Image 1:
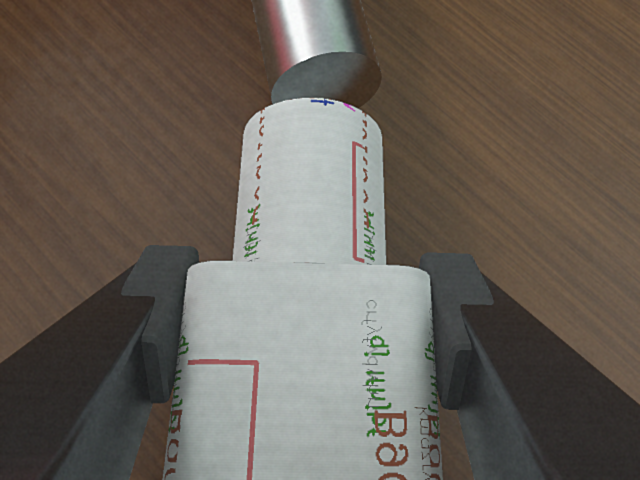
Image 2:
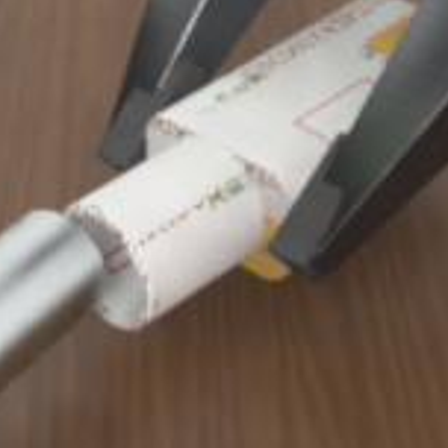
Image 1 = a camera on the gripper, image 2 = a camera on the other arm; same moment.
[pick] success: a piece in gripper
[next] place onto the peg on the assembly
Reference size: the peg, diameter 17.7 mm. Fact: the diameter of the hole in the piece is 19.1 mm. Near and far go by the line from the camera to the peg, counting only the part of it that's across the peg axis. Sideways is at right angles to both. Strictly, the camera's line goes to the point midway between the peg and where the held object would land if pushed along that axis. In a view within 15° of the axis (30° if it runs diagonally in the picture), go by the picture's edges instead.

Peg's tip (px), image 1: (326, 89)
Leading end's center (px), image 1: (312, 140)
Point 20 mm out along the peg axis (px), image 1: (354, 204)
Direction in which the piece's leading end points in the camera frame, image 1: [0.02, -0.92, 0.39]
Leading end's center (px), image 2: (102, 269)
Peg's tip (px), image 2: (60, 261)
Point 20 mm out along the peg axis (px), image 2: (134, 199)
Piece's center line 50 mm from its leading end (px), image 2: (317, 133)
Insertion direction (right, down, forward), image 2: [-0.59, 0.59, -0.55]
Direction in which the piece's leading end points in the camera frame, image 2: [-0.75, 0.53, -0.40]
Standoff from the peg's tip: 6.2 mm
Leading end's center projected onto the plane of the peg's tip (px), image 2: (79, 289)
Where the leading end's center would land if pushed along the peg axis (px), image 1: (305, 107)

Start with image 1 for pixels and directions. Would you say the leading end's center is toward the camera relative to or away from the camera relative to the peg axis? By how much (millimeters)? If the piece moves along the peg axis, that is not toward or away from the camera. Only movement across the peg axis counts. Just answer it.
Away, 3.4 mm

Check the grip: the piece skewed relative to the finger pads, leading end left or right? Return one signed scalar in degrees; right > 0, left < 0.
0

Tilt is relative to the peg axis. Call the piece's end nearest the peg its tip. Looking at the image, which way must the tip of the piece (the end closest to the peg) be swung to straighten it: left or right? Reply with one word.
left

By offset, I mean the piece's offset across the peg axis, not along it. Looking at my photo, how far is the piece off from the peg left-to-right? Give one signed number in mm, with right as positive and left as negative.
-3.9 mm

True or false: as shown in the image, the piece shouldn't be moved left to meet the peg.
True

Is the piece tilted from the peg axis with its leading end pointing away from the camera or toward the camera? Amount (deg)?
Away, 5 degrees

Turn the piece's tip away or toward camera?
toward
